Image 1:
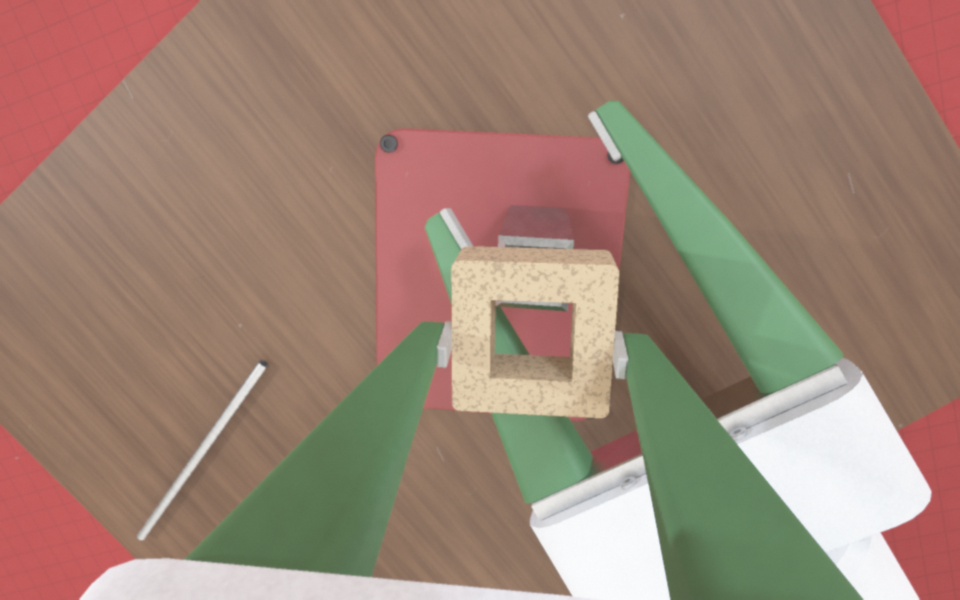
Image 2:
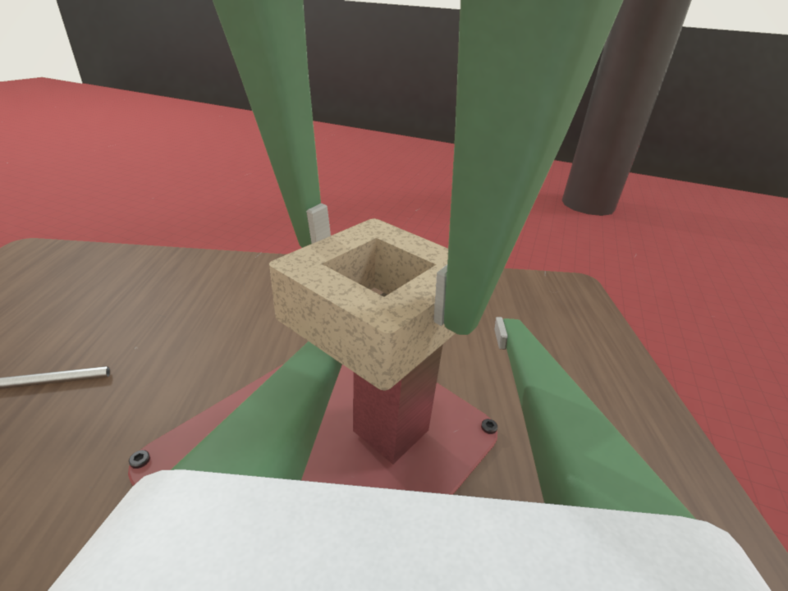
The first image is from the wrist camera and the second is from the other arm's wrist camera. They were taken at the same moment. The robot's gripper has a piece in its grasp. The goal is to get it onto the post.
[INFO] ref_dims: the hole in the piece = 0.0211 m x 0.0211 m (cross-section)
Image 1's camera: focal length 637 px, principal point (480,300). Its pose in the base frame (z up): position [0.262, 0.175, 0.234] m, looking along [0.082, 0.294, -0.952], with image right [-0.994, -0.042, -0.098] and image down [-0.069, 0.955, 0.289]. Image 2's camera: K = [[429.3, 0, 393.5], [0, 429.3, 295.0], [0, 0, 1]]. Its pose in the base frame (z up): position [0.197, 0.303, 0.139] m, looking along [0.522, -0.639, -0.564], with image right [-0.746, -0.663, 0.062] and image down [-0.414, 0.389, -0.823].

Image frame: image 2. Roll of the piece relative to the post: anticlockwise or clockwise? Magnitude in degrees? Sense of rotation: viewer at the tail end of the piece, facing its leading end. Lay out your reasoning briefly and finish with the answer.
Across its leading end, its midline runs from (327,288) to (436,350)
Matched to the post, that would run from (329,287) to (434,351)
So it's rolled about 2° anticlockwise
=> anticlockwise, 2 deg
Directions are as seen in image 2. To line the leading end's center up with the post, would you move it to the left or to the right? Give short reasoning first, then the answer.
Leading end at (377,316), post at (402,304)
Gap along the axis ≈ 2.1 mm
Pushed straight on, it lands at (376,322)
Its miss has a component of 24.0 px to the left
Scale that way ≈ 3.4 px/mm
Offset = 24.0 / 3.4 = 7.1 mm
=> right
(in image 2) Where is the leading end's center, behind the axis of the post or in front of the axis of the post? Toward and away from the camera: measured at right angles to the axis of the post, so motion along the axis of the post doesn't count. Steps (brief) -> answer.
Image 2: leading end at (377,316), post at (402,304)
Image 1: leading end at (533,319), post at (533,275)
Let g be the gap along the axis, d the offset away from image 2's camera, and s the offset to the right in image 2
s ≈ -7.1 mm
In image 2 it looks -4.0 mm out along the axis: 0.81 g + 0.58 d + 0.02 s = -4.0
In image 1 it looks 12.2 mm out along the axis: 0.25 g - 0.74 d - 0.62 s = 12.2
Solving: g = 2.2 mm, d = -9.8 mm
=> in front
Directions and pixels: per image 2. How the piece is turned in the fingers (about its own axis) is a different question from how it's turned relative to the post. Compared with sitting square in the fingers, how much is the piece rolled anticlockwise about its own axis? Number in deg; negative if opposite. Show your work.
Across its leading end, its midline runs from (327,288) to (436,350)
Square in the fingers, that would run from (328,287) to (435,351)
So it's rolled about 1° anticlockwise
=> 1
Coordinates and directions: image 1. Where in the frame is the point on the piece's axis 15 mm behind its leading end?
(532,338)
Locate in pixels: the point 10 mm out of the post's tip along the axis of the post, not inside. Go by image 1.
(532,285)
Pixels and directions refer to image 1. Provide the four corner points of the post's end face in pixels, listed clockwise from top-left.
(505,244), (566,248), (561,306), (501,302)
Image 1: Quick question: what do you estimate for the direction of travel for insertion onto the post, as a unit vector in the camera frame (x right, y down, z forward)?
[0.10, -0.29, 0.95]
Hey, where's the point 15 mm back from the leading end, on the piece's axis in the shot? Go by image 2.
(379,271)
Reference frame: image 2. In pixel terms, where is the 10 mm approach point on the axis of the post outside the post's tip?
(404,276)
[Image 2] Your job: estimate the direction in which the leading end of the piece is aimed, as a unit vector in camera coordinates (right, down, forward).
[-0.06, 0.82, 0.56]
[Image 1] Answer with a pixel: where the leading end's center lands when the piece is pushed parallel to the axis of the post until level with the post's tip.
(533,317)
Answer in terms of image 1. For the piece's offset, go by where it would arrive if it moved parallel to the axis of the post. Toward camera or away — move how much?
12.0 mm toward the camera.
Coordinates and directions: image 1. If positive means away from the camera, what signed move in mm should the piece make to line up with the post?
-12.0 mm
